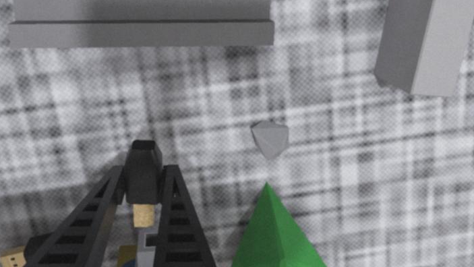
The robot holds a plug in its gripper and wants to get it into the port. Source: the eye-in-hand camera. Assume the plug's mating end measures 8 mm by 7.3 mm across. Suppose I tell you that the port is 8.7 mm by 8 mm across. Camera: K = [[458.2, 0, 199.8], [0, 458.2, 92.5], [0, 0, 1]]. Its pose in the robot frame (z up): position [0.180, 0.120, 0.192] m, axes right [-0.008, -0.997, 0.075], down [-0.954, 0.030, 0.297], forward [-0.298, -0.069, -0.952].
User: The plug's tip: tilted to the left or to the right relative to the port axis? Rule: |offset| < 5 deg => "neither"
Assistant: neither
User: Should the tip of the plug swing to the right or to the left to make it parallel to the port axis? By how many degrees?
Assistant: Right, 2 deg
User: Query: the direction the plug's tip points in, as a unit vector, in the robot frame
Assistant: [-0.99, 0.04, -0.15]
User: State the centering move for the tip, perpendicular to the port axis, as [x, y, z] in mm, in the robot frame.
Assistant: [0.0, -3.8, -2.5]
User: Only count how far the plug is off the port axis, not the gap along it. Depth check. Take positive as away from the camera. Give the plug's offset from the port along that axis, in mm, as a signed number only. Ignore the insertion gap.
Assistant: -2.3
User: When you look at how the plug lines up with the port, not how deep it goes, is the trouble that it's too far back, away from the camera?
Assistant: No
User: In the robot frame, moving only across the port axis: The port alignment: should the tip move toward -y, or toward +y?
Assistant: -y
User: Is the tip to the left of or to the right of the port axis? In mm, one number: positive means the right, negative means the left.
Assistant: -4.0
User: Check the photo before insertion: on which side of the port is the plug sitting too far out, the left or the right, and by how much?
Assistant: The left, 4.0 mm
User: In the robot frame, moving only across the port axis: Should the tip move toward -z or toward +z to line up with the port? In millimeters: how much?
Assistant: -z, 2.5 mm
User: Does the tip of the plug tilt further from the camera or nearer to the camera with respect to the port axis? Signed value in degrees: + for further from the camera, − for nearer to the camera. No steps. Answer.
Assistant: 9
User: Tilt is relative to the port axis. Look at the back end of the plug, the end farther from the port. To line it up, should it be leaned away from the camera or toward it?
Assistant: Away
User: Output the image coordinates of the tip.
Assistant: (144, 220)
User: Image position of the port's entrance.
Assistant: (155, 239)
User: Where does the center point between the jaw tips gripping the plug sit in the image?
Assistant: (146, 172)
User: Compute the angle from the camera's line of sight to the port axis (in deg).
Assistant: 55 deg
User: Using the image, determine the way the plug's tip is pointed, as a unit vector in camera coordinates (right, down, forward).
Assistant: [-0.04, 0.90, 0.44]
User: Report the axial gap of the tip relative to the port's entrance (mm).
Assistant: 10.9 mm
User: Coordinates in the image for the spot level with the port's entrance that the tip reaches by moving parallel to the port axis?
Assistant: (145, 244)
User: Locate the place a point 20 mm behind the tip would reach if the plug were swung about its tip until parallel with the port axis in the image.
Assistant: (142, 174)
